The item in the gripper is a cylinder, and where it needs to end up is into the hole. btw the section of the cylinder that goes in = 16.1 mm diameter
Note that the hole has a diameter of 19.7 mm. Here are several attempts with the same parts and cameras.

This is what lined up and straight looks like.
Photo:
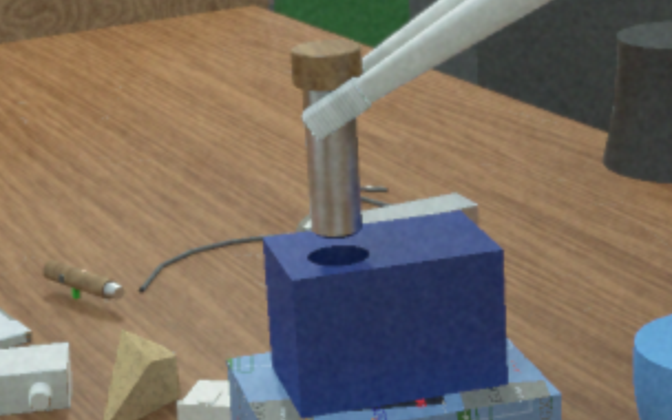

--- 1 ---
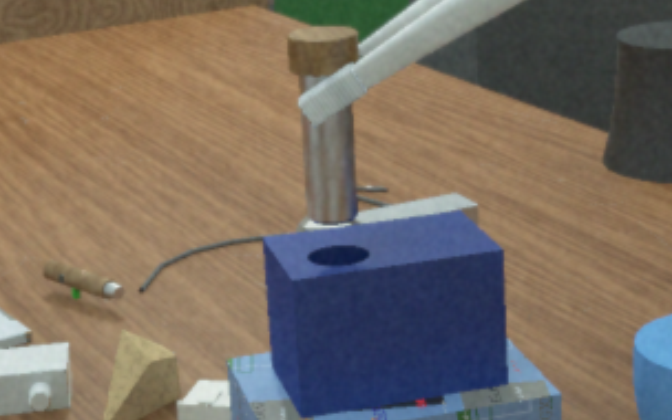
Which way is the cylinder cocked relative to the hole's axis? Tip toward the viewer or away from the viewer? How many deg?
Toward, 0.3°
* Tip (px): (332, 218)
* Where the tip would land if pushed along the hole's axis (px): (335, 255)

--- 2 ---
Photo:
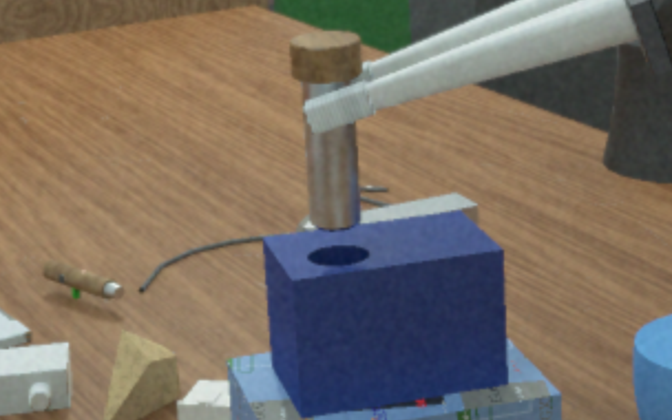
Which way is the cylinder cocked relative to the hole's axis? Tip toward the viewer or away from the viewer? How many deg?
Away, 1.1°
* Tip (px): (335, 224)
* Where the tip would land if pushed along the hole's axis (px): (337, 257)

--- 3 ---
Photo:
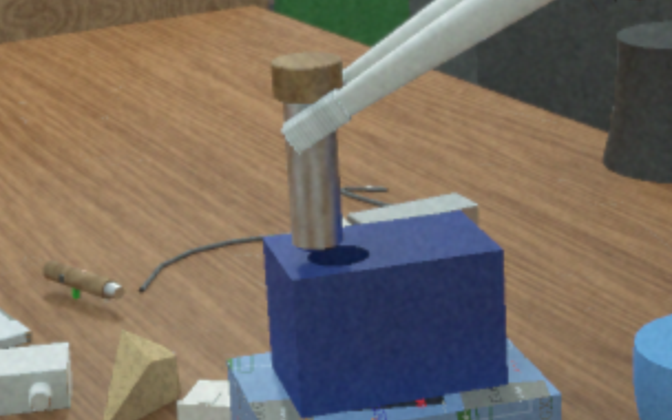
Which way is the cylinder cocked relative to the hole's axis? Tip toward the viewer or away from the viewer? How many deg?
0.0°
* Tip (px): (318, 245)
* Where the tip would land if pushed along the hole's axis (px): (318, 259)

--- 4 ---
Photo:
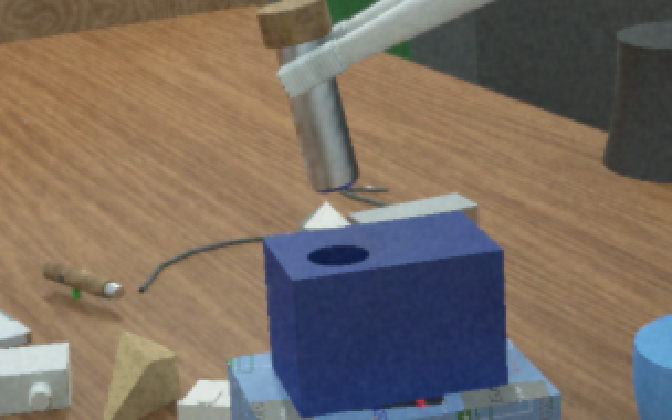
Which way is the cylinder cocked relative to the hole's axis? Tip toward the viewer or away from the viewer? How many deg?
Toward, 2.2°
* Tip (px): (336, 185)
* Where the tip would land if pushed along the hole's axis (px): (340, 251)

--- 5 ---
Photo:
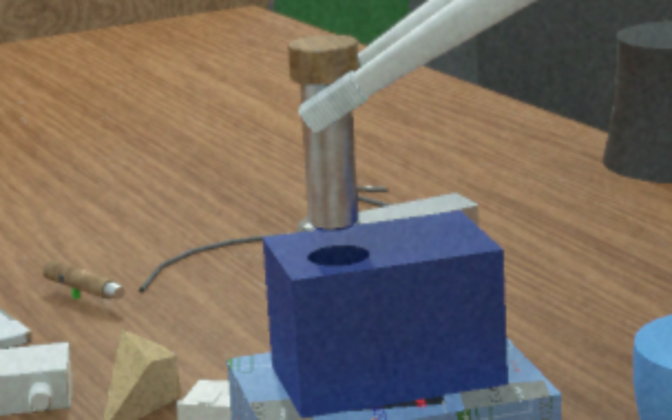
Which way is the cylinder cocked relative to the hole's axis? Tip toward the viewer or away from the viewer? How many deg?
0.0°
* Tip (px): (333, 224)
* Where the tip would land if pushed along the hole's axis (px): (335, 247)

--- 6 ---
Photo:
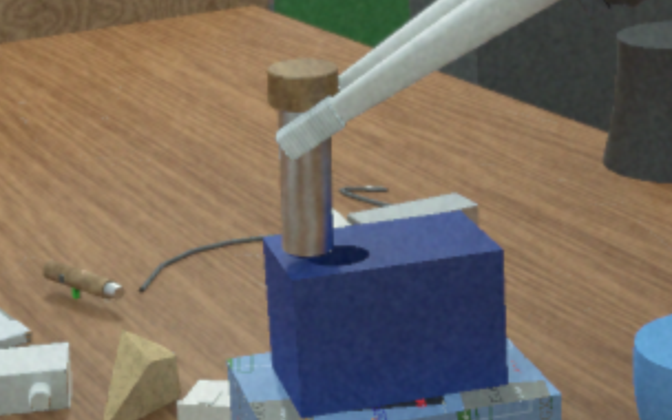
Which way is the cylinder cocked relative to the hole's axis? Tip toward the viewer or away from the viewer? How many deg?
Away, 2.1°
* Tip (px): (308, 251)
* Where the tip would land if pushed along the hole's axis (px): (308, 260)

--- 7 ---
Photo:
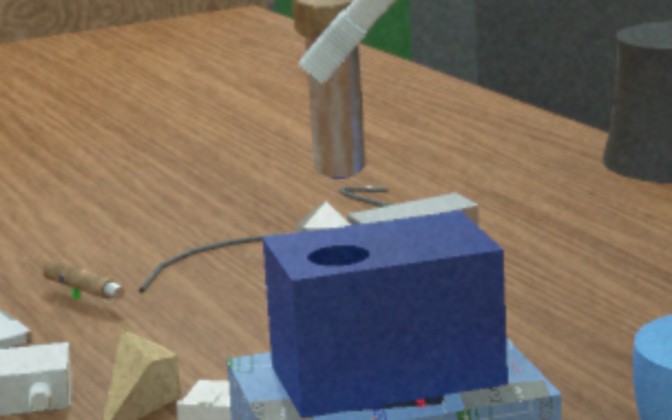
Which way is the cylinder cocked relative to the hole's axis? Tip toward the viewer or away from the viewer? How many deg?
Away, 11.9°
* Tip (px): (340, 168)
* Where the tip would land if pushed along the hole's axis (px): (345, 256)
